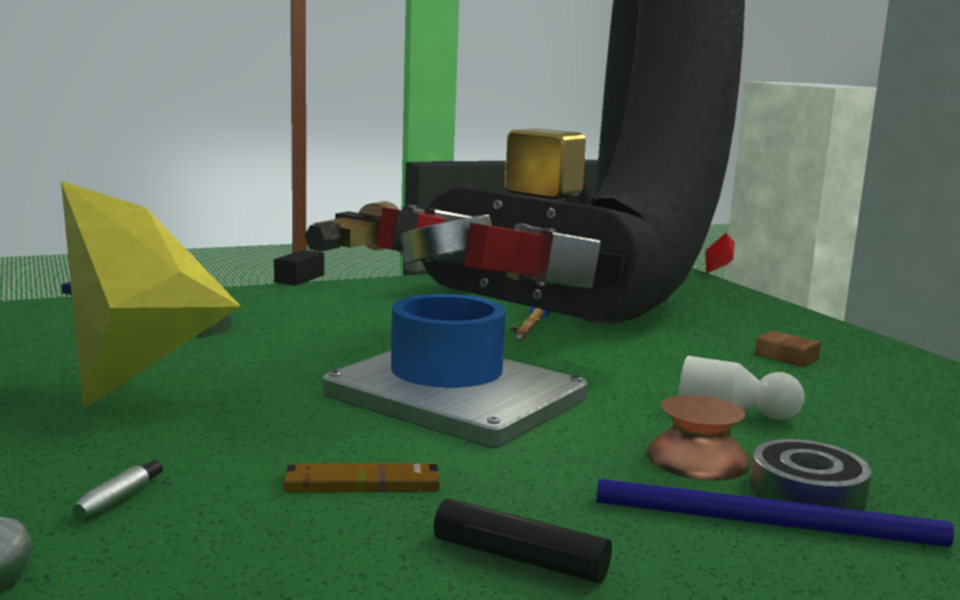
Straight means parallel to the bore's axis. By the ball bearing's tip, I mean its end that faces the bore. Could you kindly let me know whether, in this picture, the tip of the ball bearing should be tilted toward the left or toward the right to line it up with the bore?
The tip should be tilted toward the left.

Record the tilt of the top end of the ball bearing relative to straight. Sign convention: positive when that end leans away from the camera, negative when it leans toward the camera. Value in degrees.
14°

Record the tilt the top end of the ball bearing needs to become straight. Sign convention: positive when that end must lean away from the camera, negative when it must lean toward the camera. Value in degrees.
-14°

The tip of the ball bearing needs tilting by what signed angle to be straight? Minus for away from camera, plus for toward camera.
-14°
